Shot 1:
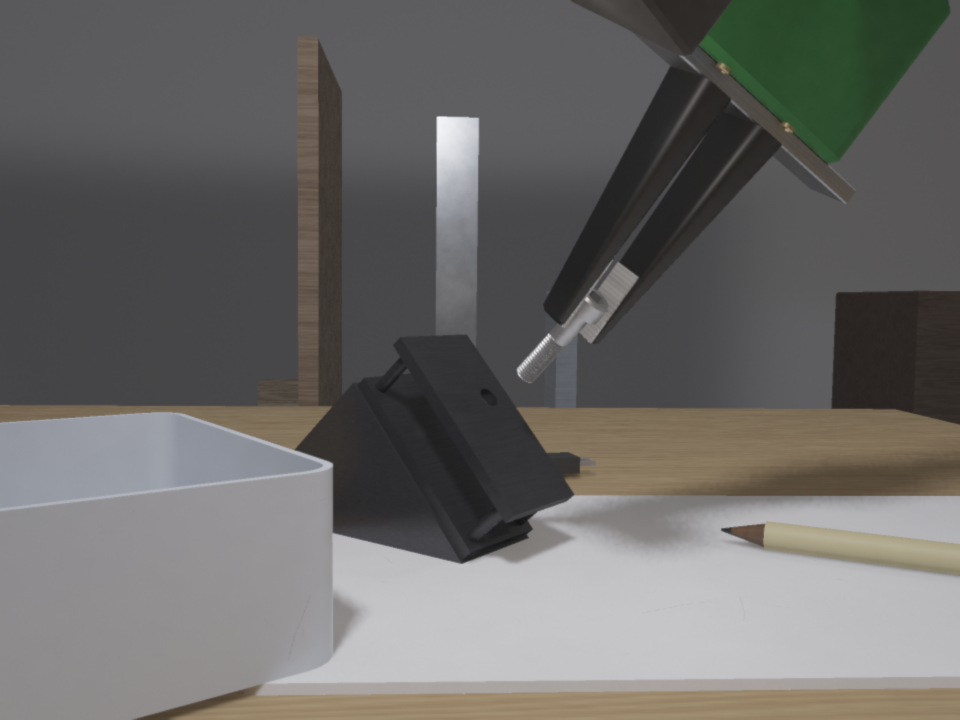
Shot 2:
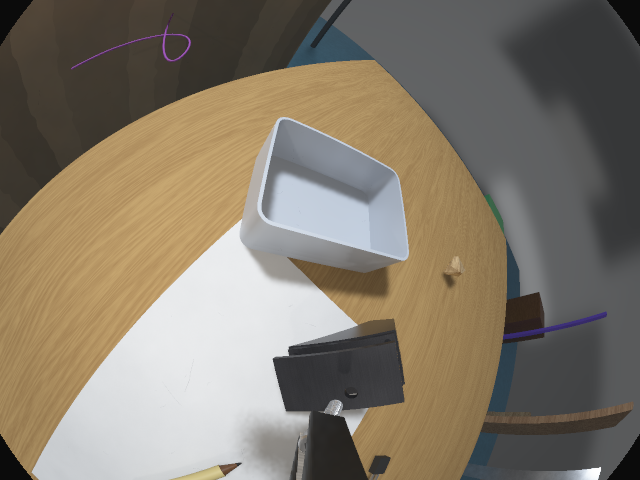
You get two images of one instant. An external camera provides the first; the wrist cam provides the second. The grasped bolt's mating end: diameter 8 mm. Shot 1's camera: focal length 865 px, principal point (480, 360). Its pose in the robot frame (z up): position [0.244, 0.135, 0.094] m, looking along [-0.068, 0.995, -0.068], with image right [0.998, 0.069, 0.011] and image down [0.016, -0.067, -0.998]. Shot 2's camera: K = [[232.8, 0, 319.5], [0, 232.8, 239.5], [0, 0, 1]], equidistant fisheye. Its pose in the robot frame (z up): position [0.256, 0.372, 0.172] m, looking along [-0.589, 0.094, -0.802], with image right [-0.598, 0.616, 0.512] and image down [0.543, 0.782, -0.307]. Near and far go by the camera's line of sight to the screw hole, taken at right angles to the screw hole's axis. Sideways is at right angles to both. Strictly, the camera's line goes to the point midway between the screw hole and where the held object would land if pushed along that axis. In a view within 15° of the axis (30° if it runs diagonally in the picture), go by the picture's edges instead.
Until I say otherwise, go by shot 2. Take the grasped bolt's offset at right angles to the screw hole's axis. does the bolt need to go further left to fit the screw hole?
no
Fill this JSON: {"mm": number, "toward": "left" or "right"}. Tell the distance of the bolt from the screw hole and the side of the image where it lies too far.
{"mm": 5, "toward": "left"}
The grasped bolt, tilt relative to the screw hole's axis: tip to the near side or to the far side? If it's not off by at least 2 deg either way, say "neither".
far side
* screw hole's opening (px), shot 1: (489, 397)
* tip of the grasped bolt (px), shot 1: (524, 375)
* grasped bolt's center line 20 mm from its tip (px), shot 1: (557, 340)
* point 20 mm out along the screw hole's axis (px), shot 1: (521, 365)
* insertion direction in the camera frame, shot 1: [-0.61, 0.62, 0.49]
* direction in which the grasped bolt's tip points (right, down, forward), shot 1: [-0.55, 0.65, 0.52]
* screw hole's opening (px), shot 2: (351, 392)
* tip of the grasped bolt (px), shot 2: (335, 405)
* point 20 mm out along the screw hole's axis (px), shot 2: (344, 408)
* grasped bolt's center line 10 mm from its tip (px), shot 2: (331, 413)
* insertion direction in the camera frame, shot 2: [0.29, 0.18, 0.94]
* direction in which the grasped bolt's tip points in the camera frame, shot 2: [0.27, 0.24, 0.93]
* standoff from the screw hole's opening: 20 mm
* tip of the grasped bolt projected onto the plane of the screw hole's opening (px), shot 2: (343, 390)
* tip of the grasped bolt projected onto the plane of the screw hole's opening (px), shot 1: (491, 407)
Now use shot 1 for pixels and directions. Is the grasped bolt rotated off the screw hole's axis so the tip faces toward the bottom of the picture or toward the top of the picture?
down
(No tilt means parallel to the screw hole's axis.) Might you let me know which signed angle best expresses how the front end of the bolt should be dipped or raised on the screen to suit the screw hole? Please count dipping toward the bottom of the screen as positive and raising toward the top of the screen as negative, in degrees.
-3°
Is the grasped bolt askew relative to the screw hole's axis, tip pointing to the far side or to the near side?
far side
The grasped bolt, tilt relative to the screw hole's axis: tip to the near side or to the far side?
far side
